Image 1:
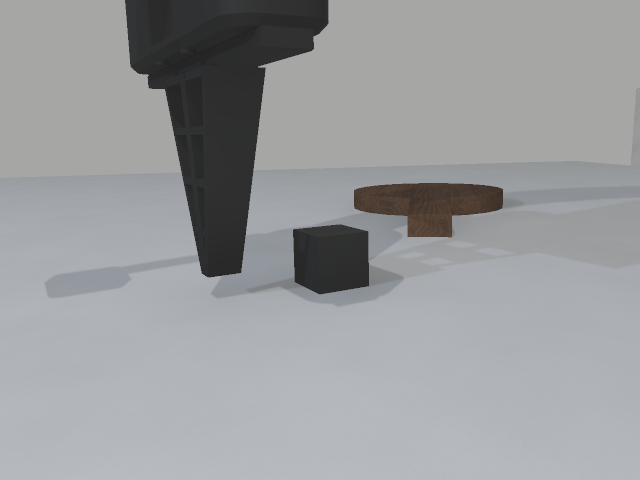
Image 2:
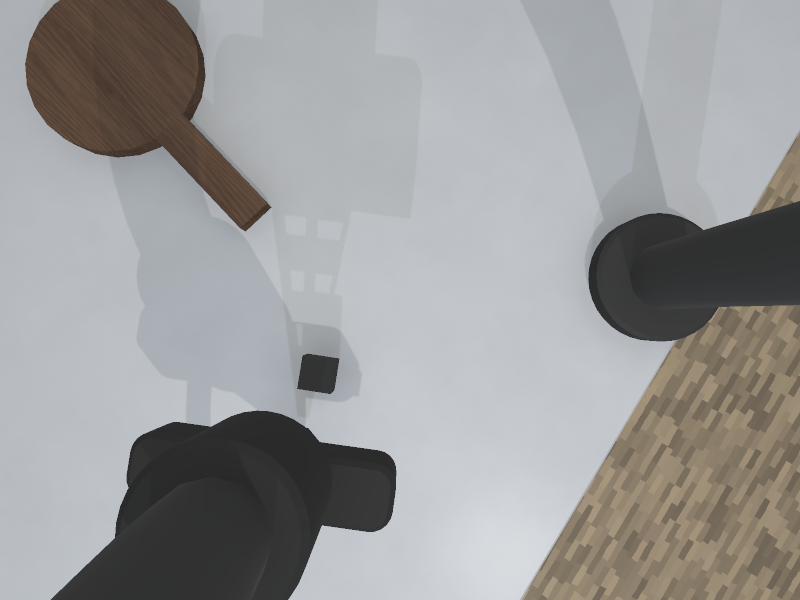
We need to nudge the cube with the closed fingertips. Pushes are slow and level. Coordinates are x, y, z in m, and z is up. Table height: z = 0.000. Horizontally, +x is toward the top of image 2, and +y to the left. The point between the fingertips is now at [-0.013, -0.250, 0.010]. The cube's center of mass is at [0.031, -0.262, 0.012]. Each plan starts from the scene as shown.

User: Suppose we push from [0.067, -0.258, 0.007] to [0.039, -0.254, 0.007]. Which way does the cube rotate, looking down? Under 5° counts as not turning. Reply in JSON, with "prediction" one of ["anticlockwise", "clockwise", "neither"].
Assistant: {"prediction": "anticlockwise"}

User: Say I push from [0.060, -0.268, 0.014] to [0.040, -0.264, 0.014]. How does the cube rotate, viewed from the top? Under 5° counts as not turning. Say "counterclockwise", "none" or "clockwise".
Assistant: none

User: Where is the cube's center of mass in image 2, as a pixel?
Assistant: [318, 373]

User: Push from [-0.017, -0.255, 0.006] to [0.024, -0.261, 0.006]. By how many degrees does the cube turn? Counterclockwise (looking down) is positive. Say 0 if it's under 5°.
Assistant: 0

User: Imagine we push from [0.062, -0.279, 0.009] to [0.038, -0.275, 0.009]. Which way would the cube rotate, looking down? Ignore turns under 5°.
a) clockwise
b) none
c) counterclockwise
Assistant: a

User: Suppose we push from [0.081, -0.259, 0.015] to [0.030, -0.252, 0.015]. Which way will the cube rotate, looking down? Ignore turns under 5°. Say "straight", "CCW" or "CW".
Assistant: CCW

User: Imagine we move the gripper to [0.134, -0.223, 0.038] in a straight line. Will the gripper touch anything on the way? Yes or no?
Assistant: Yes

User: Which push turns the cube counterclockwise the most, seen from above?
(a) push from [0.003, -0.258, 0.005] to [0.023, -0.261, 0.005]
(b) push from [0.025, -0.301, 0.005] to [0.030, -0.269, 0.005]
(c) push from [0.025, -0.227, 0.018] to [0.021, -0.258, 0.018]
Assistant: (c)

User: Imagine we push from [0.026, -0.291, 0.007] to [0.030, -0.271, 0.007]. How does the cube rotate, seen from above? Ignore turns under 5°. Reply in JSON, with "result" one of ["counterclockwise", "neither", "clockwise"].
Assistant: {"result": "neither"}

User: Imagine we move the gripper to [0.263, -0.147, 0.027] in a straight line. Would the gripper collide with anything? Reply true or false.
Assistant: false
